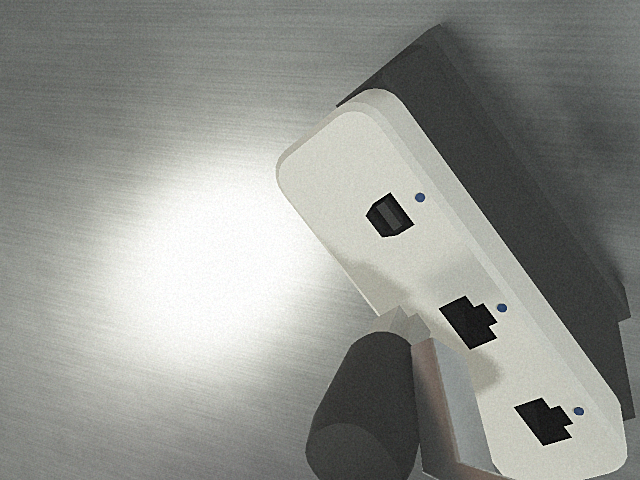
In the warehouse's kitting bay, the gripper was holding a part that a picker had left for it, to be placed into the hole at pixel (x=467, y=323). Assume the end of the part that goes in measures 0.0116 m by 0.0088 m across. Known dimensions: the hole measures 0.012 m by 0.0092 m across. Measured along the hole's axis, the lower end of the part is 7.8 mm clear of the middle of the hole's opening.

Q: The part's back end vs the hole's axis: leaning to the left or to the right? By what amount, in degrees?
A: 1.5 degrees right

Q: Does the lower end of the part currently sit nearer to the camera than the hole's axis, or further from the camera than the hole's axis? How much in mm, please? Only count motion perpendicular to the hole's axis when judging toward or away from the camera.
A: 2.6 mm further

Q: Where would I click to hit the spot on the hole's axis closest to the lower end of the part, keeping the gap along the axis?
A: (462,343)

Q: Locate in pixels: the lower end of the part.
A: (402,333)

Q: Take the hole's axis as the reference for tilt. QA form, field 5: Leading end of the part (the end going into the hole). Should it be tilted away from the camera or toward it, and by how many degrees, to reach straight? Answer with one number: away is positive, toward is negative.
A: -6.6°

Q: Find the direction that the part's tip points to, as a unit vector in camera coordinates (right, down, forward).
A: [0.31, -0.32, 0.90]

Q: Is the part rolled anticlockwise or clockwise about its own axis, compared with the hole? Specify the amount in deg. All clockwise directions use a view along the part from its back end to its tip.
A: 0.0 degrees
